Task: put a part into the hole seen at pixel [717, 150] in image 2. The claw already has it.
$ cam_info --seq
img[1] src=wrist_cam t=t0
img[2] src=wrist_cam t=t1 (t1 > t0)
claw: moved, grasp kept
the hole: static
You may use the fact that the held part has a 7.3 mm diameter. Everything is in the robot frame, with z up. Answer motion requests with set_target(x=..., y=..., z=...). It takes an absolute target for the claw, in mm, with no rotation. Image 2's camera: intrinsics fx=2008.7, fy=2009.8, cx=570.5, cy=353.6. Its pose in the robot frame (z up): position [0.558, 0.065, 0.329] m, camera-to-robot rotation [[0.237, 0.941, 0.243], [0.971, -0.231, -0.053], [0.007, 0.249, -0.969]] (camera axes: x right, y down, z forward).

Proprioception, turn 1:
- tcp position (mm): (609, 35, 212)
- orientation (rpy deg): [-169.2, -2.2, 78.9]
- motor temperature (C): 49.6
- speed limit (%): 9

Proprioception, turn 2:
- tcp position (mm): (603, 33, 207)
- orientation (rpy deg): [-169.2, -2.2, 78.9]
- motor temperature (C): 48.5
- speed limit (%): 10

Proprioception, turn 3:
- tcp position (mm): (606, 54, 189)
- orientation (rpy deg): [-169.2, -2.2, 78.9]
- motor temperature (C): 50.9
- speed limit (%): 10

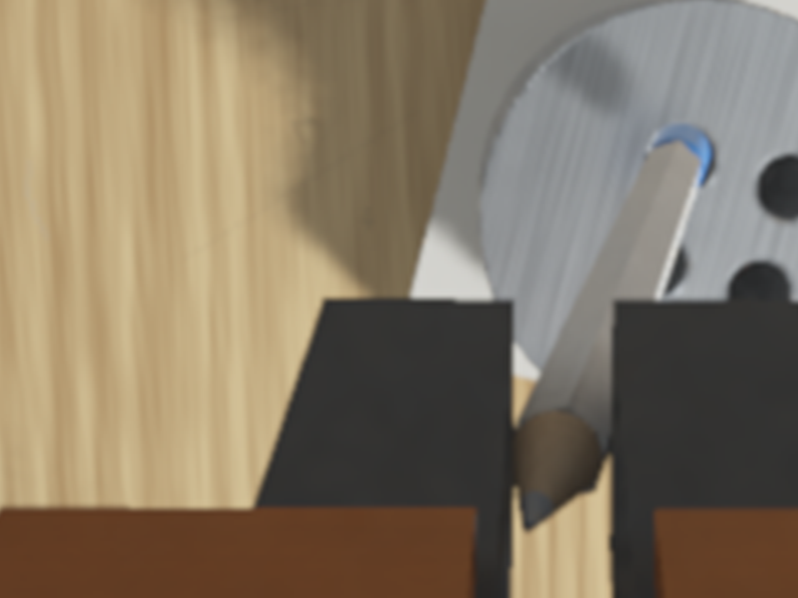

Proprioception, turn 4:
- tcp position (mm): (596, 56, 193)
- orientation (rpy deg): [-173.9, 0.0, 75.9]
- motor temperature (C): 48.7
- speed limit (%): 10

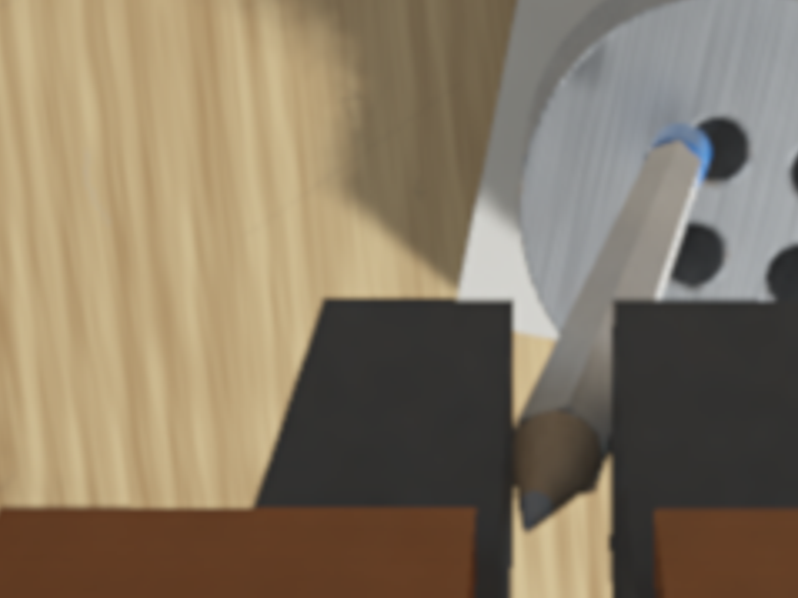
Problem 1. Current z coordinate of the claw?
193
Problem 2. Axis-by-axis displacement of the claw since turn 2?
(-7, 23, -14)
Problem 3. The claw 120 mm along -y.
set_target(x=596, y=-64, z=193)
